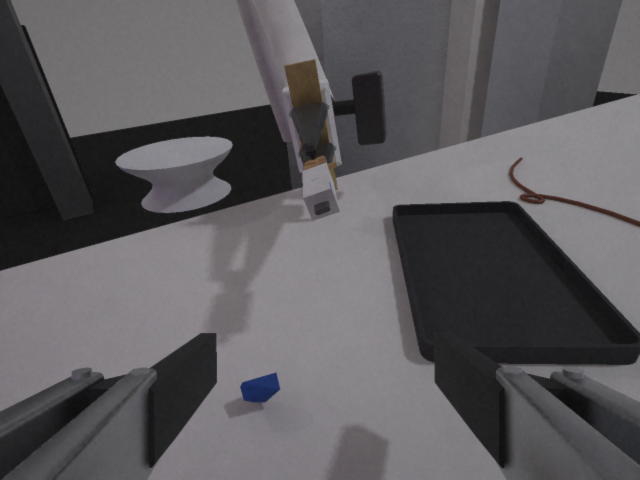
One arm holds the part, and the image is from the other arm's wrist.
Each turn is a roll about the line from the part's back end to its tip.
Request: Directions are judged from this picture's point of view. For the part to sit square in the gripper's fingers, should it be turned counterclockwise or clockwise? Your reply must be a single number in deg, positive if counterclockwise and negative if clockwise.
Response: -9
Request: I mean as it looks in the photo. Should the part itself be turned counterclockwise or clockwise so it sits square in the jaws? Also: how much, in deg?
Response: 9° clockwise
